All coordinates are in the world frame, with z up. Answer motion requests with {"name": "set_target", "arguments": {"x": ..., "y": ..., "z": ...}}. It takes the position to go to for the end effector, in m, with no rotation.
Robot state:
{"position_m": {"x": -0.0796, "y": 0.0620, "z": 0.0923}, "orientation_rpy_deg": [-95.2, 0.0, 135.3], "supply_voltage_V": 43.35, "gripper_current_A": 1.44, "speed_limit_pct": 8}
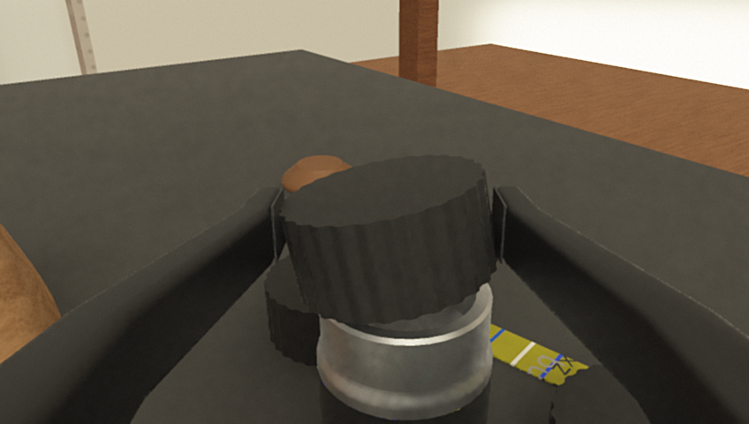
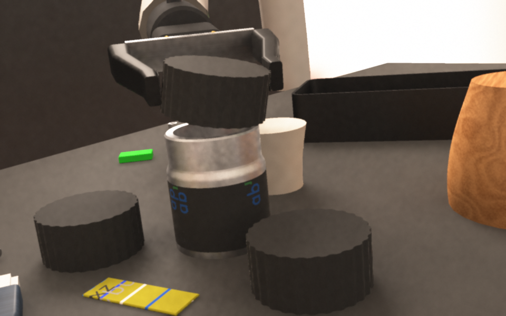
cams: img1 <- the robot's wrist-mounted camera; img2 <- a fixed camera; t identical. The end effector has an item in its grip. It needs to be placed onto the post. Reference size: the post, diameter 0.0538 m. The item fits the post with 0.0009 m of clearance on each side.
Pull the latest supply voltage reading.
43.35 V
